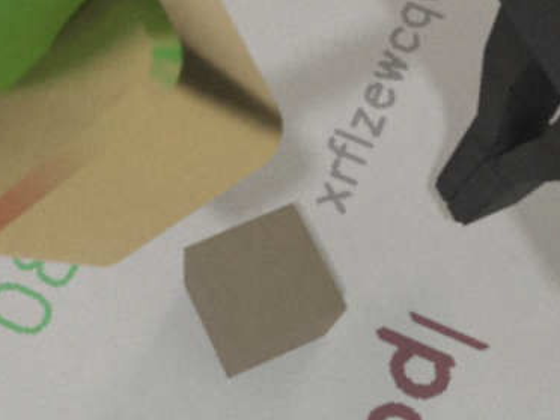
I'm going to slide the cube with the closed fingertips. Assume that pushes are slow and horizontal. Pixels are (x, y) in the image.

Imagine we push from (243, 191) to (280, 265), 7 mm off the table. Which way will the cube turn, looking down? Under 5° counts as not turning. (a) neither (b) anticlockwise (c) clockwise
c
